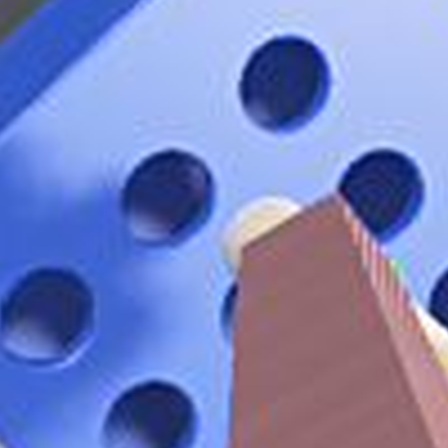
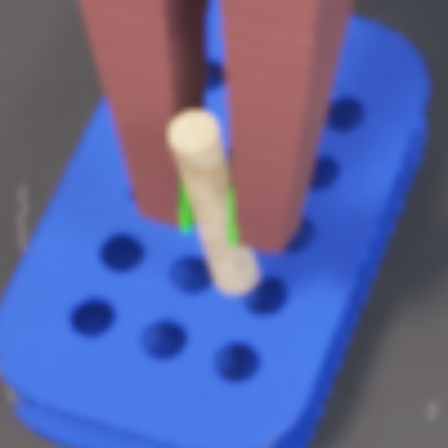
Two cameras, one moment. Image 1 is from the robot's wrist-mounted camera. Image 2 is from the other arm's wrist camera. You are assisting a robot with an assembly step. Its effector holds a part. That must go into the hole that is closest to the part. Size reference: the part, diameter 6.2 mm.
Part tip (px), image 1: [266, 243]
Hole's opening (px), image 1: [169, 200]
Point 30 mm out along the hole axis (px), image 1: [351, 354]
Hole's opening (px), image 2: [264, 295]
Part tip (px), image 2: [236, 275]
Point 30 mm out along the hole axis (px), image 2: [255, 192]
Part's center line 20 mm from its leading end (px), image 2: [213, 200]
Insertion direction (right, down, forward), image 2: [-0.05, 0.54, 0.84]
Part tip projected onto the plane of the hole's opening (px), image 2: [239, 302]
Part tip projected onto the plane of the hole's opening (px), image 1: [220, 206]

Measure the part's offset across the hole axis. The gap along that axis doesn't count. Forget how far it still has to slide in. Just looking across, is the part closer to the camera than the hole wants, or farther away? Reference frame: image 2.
closer

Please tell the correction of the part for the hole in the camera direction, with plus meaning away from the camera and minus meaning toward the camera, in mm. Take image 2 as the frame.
+0.8 mm

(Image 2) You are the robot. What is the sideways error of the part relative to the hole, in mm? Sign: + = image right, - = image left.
-3.8 mm

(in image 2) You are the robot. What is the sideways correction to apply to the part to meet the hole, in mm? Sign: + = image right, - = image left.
+3.8 mm

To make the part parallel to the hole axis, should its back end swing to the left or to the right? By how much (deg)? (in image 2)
5 deg right

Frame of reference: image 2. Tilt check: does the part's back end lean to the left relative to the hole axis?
Yes

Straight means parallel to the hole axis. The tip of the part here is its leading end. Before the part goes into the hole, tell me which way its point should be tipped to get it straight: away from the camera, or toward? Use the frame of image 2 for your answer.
Away

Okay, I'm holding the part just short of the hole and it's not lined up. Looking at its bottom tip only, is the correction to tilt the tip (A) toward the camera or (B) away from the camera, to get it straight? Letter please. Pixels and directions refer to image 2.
B
